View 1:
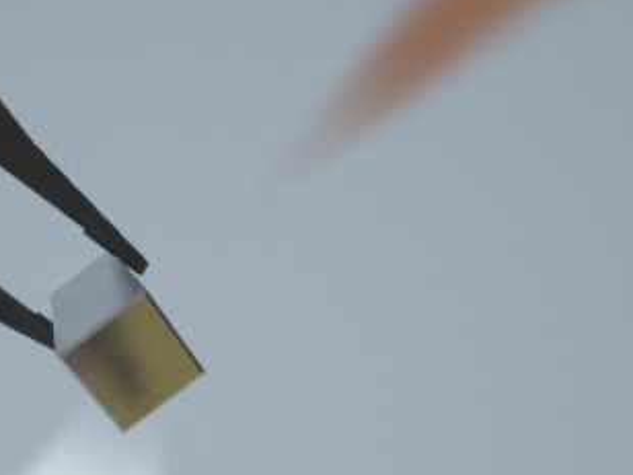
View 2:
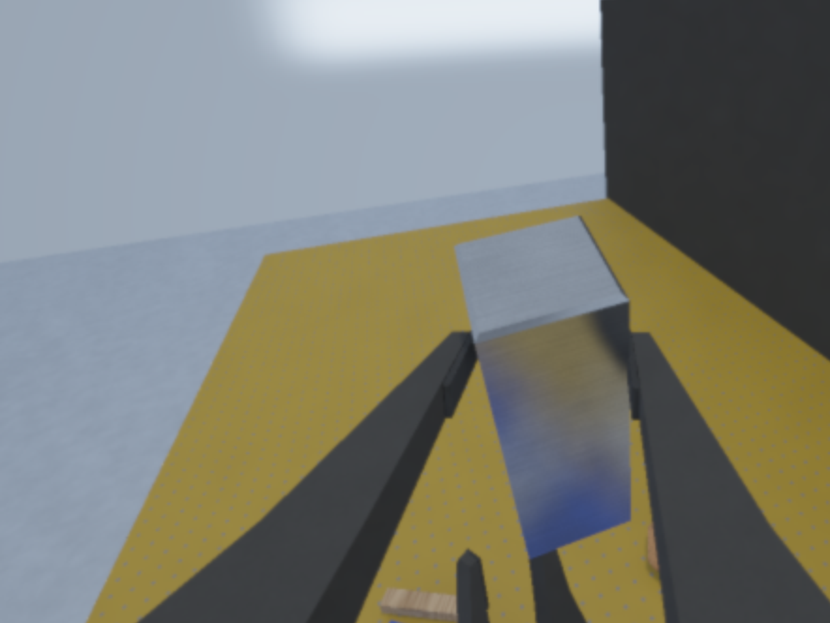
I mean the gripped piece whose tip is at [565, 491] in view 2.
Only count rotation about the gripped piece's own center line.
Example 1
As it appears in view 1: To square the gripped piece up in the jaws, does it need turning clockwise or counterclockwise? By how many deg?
19.3° counterclockwise
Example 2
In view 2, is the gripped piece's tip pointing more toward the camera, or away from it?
Away
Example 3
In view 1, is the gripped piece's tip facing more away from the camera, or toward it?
Toward
